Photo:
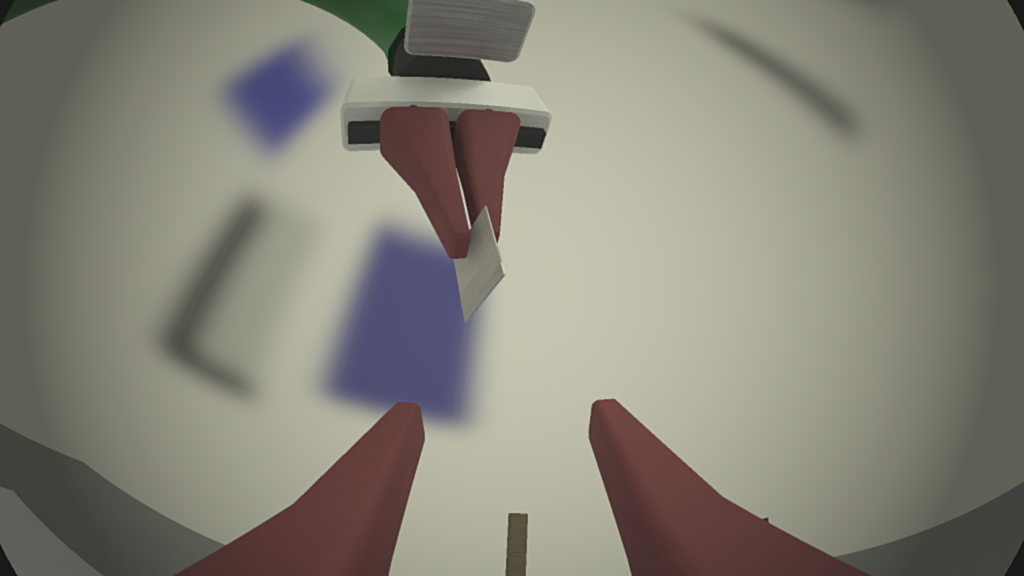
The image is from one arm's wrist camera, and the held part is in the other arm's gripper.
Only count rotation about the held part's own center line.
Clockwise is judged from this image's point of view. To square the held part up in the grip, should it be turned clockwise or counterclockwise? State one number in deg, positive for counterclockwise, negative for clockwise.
+17.8

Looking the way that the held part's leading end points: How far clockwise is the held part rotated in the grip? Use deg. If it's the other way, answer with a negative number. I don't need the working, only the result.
-17.8
